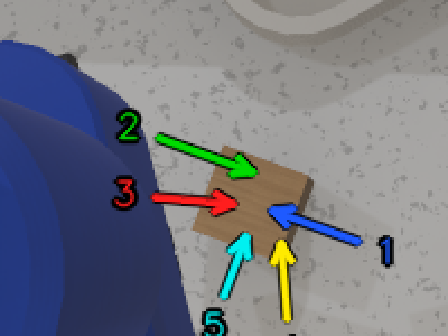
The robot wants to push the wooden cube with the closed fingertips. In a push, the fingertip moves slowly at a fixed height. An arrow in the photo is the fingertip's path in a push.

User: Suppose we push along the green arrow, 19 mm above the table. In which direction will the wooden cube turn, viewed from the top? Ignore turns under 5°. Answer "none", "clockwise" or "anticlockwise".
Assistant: clockwise
